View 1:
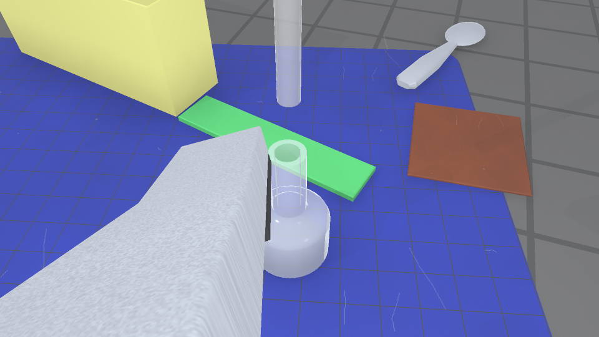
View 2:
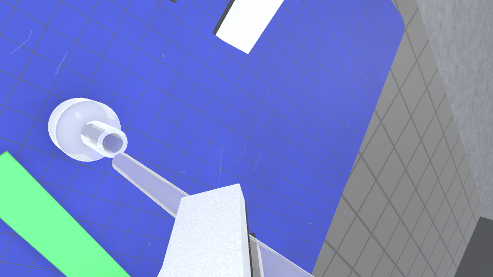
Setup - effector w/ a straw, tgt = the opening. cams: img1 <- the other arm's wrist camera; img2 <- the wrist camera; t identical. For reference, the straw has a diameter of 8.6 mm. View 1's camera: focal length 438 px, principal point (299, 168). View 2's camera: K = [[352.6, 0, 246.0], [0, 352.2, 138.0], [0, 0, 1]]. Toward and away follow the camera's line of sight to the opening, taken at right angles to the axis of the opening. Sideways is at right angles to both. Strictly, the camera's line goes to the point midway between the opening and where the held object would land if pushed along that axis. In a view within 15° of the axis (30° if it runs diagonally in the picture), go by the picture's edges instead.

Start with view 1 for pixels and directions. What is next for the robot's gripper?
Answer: Shift the straw 1.2 mm left and 5.6 mm toward the camera. Then guide it straight in.
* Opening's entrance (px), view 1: (287, 152)
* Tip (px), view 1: (288, 100)
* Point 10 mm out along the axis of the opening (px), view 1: (286, 133)
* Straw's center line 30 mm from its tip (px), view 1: (287, 20)
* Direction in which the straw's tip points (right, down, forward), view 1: [-0.01, 0.72, 0.70]
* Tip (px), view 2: (121, 161)
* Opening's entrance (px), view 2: (112, 143)
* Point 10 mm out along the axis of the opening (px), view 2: (119, 146)
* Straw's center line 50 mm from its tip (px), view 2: (168, 196)
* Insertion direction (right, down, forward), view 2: [-0.63, -0.16, 0.76]
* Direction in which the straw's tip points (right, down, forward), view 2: [-0.60, -0.19, 0.77]
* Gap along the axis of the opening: 20.8 mm
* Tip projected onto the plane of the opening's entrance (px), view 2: (106, 153)
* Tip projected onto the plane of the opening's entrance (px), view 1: (290, 142)
